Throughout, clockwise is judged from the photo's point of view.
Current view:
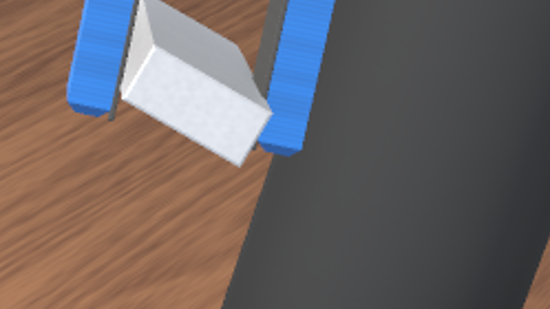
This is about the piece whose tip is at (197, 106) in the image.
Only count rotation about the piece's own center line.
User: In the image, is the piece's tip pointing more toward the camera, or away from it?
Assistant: Toward
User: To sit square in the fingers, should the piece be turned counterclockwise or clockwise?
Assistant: Counterclockwise
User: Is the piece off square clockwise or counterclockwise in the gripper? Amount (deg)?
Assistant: 19° clockwise
